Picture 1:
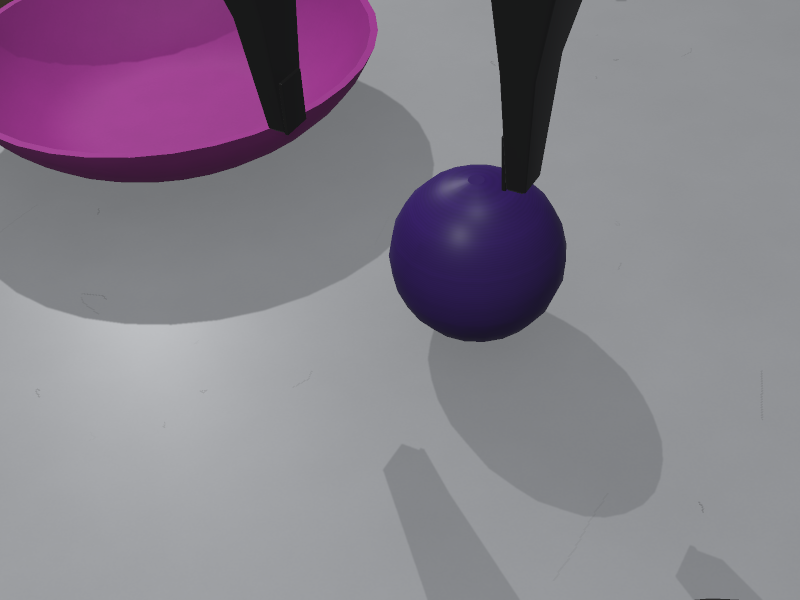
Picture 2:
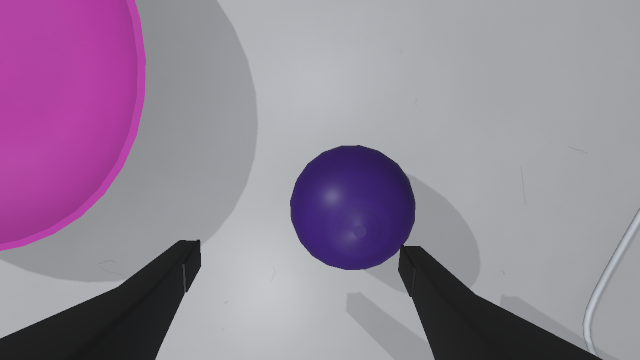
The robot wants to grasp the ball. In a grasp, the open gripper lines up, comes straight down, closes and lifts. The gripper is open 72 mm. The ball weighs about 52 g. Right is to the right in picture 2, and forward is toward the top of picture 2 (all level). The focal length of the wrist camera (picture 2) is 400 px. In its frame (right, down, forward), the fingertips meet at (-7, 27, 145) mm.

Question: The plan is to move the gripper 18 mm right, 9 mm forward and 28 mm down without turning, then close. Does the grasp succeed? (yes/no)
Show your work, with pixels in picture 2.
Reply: Open fingertips: (259, 202) and (427, 206)
Their height above the table: 34 mm
Way in: clear.
The fingers overlap it by 21 mm from their tips.
Width at the pads: 52 mm
Once gripped, the pads press on it about 10° from head-on.
Weight: about 52 g
Center of mass: (352, 207), 3 mm horizontally from the middle of where it's gripped
The pads can hold that.
Answer: yes
